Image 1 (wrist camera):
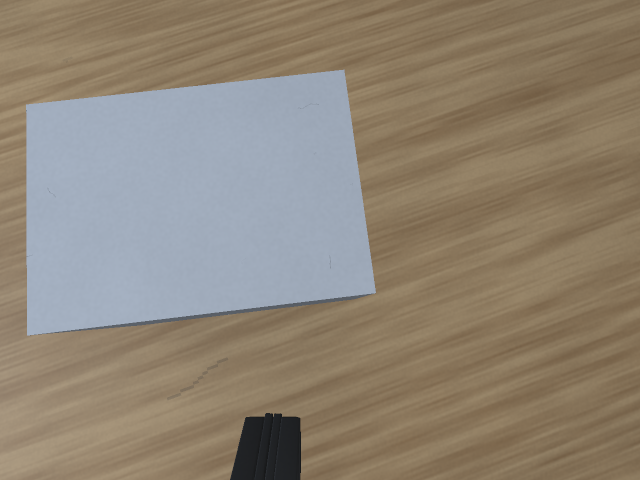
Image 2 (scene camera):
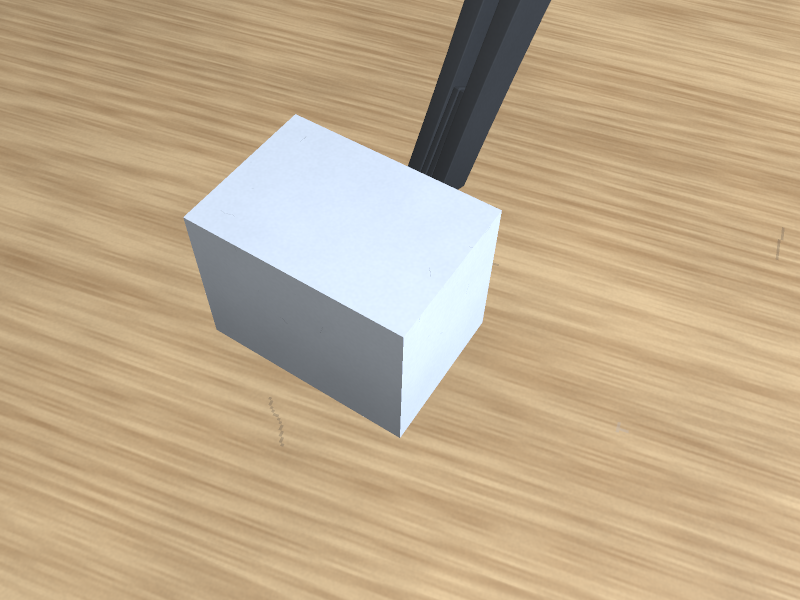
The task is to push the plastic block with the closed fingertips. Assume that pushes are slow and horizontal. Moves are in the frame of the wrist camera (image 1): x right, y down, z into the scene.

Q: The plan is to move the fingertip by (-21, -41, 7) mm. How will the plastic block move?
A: It slides, and turns clockwise by about 25° (seen from above).
